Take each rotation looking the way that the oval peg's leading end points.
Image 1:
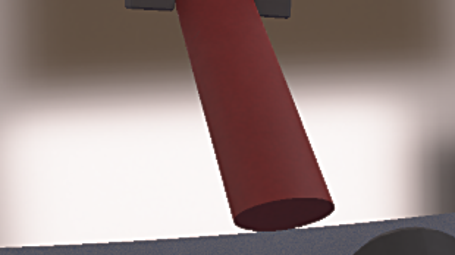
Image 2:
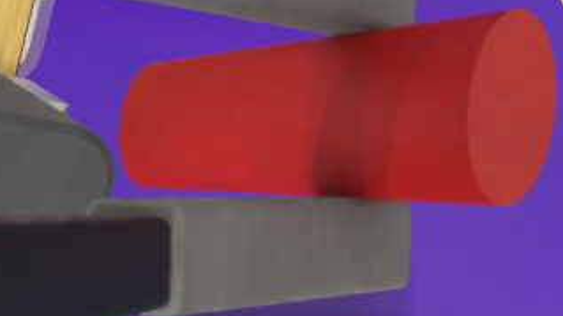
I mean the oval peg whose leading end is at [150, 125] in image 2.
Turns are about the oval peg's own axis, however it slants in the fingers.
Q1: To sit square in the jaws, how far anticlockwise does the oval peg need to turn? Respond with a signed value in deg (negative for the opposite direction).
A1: 6
